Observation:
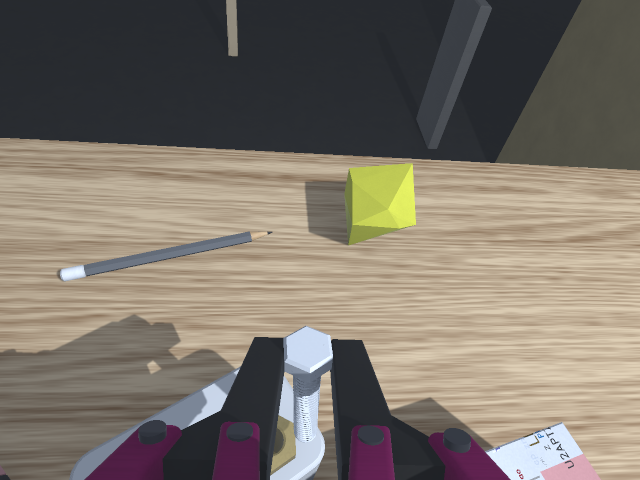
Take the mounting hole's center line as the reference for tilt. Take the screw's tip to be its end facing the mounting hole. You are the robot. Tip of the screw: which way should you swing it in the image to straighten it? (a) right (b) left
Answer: b

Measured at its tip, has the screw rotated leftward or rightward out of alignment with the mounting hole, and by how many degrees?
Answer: Rightward, 5°

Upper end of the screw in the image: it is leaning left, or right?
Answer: left

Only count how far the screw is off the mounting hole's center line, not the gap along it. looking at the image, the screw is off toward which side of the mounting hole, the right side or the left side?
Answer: the right side

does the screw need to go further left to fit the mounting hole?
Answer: yes

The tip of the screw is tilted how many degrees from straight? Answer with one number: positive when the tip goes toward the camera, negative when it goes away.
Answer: +6°

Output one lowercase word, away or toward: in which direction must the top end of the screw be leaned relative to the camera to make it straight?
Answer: toward
